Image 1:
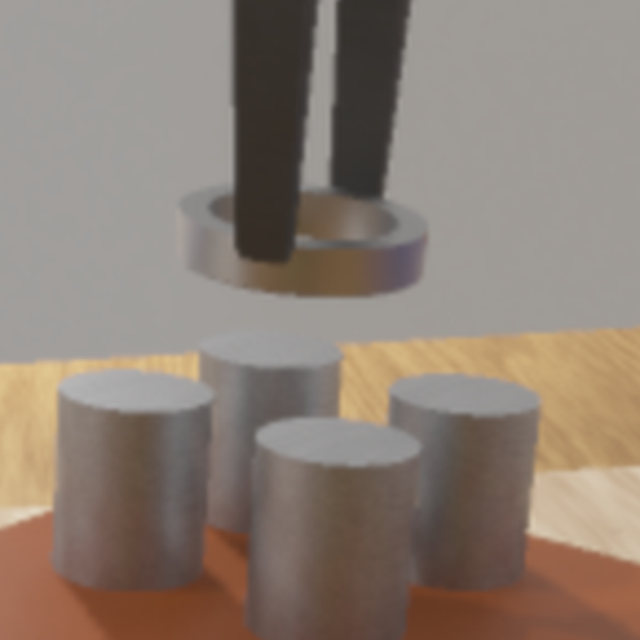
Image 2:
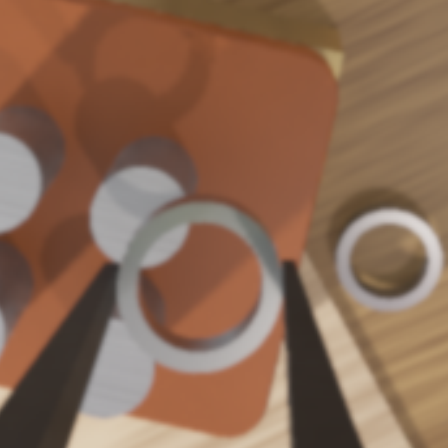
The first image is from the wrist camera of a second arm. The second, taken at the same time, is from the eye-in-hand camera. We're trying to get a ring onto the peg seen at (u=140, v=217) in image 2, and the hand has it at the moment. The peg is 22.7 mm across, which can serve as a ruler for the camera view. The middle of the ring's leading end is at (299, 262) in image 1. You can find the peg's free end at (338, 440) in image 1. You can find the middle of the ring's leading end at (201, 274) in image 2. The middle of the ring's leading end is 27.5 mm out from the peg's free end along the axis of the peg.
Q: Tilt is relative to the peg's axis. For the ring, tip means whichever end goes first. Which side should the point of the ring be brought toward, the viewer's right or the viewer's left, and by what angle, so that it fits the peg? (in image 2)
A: The viewer's right, 2°
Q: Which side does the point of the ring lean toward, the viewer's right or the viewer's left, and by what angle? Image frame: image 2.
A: The viewer's left, 2°
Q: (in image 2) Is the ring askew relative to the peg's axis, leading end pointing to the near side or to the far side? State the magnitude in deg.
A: Far side, 3 degrees
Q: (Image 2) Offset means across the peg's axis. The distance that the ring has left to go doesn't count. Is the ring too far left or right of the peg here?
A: right
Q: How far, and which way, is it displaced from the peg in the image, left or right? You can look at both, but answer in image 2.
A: 15.8 mm right
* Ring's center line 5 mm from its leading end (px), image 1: (302, 224)
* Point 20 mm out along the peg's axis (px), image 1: (349, 298)
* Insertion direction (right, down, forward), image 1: [-0.06, 0.95, 0.31]
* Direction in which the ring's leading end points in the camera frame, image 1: [-0.08, 0.93, 0.37]
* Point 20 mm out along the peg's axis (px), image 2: (127, 251)
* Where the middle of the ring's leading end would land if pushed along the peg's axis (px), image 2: (208, 225)
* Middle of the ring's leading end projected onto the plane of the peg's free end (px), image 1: (285, 467)
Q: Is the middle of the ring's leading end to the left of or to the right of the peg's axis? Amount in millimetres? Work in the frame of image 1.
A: Left, 6.9 mm
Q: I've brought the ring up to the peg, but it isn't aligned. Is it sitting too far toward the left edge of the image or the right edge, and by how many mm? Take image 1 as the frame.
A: The left edge, 6.9 mm
